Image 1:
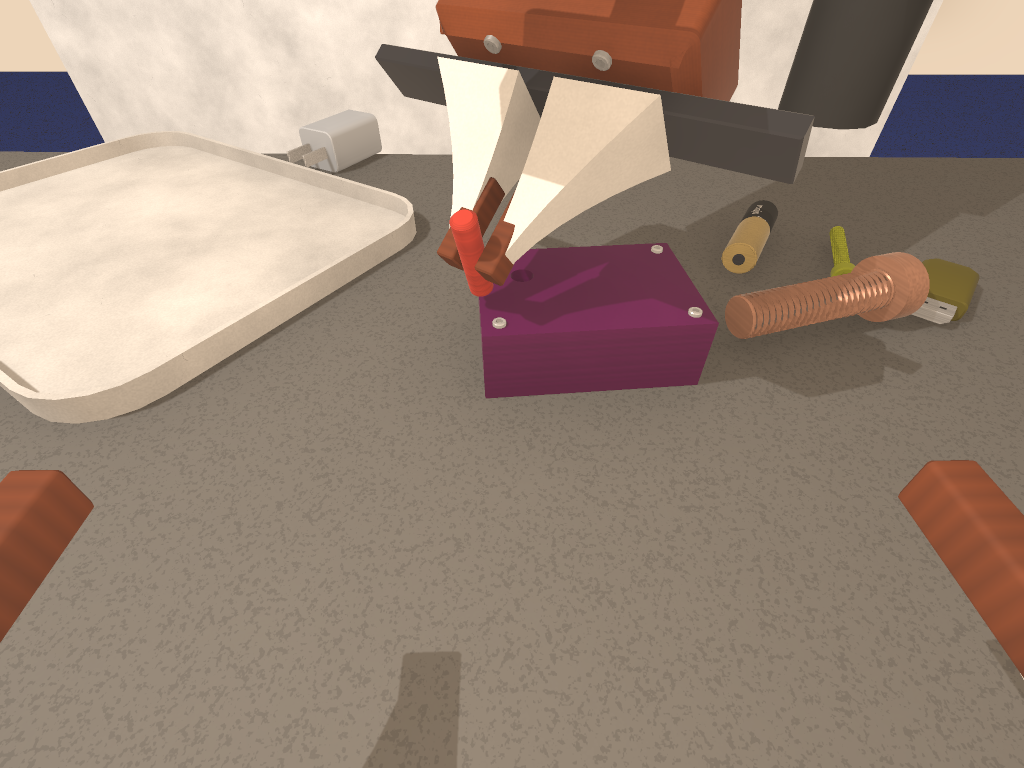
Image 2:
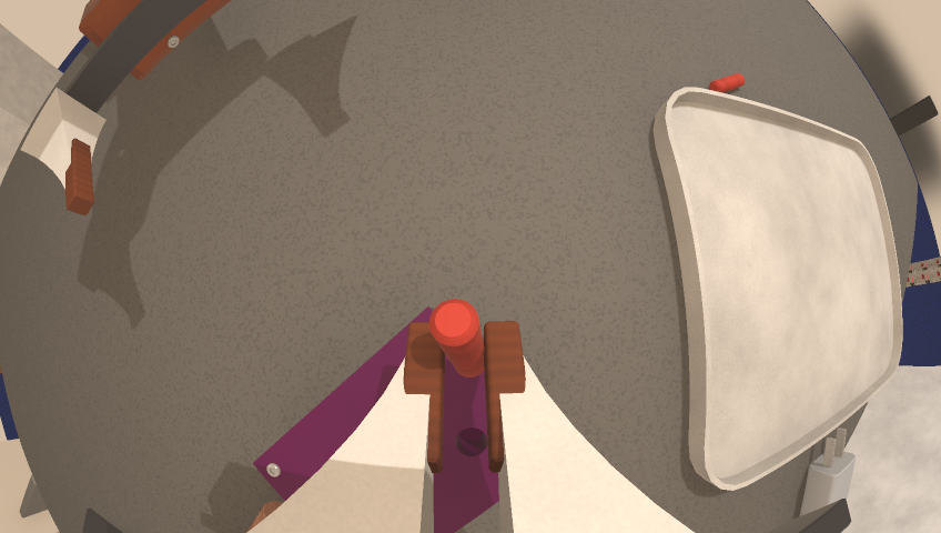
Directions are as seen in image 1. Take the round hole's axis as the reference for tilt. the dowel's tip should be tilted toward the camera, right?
yes

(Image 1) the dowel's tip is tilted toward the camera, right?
no

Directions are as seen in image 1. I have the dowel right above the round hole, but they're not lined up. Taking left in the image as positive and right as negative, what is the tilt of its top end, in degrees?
7°

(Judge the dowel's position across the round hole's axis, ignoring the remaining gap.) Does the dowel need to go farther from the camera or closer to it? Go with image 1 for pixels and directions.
Farther from the camera, by 17 mm.

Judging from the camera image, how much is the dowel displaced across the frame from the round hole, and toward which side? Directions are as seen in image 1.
13 mm toward the left

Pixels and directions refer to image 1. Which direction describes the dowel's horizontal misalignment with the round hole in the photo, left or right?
Left

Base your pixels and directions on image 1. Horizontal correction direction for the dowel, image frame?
right
